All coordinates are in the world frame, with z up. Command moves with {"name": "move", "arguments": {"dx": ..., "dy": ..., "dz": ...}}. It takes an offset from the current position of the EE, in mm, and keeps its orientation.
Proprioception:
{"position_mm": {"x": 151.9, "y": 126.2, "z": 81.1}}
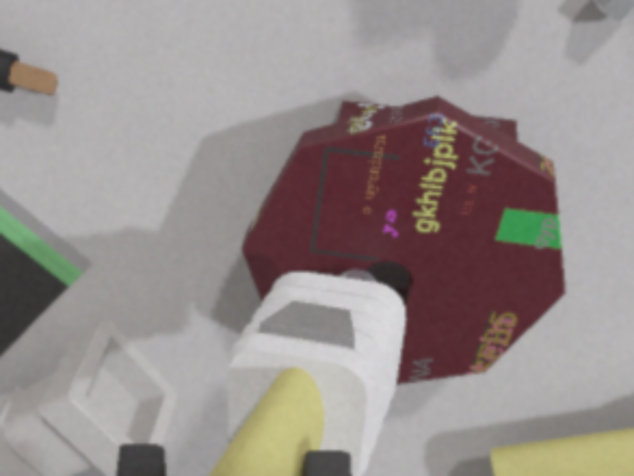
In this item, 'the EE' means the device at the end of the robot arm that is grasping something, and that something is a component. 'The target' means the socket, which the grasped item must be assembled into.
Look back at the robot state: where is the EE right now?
{"x": 151.9, "y": 126.2, "z": 81.1}
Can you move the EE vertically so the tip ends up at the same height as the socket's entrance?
{"name": "move", "arguments": {"dx": 0.0, "dy": 0.0, "dz": -1.2}}
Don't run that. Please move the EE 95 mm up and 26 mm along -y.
{"name": "move", "arguments": {"dx": 0.0, "dy": -26.0, "dz": 95.0}}
